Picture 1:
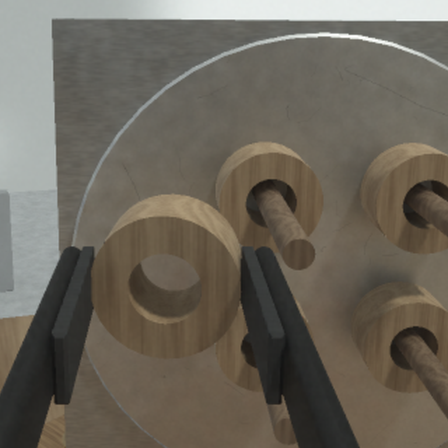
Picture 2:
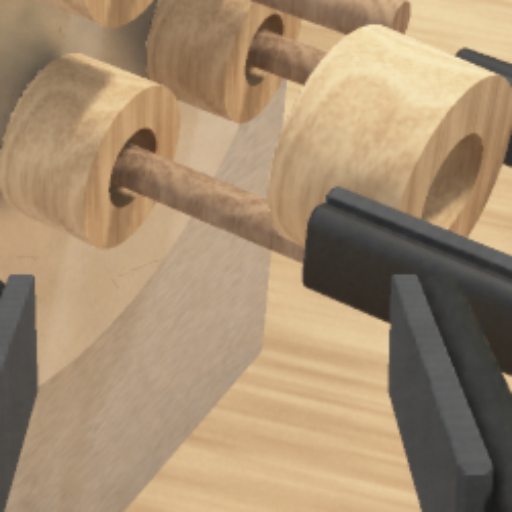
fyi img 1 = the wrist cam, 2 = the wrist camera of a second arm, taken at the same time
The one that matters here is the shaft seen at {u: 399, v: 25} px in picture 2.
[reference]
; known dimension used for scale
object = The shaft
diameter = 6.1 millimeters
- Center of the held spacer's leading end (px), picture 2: (334, 132)
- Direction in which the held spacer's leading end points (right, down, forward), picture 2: [-0.79, -0.40, 0.46]
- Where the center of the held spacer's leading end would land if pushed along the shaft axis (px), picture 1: (173, 252)
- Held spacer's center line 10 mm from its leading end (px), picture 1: (167, 279)

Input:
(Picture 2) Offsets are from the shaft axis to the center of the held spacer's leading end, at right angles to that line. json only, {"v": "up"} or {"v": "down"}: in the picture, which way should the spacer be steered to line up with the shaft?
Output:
{"v": "up"}

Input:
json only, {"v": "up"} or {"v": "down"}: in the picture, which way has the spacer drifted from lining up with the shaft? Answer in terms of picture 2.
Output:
{"v": "down"}

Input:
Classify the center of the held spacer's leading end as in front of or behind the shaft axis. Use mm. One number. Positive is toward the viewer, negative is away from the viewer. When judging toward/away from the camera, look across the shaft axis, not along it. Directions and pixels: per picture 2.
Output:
19.1

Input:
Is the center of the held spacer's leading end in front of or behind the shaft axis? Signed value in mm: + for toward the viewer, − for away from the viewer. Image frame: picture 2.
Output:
19.1
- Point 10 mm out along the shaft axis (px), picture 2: (477, 53)
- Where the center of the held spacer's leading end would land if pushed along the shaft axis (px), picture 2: (303, 120)
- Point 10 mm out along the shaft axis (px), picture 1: (309, 273)

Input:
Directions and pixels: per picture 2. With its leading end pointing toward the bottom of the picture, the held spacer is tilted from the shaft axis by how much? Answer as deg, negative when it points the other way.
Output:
-3

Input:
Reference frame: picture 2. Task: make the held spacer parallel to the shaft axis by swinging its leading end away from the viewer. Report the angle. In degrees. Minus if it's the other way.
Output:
-5

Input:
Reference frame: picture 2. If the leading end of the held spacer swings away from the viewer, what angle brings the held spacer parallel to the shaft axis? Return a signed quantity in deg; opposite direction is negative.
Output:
-5
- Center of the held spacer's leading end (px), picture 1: (173, 259)
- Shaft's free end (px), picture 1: (298, 254)
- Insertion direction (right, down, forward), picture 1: [0.00, -0.25, 0.97]
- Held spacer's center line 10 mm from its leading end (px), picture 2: (415, 170)
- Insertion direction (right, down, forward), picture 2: [-0.85, -0.35, 0.39]
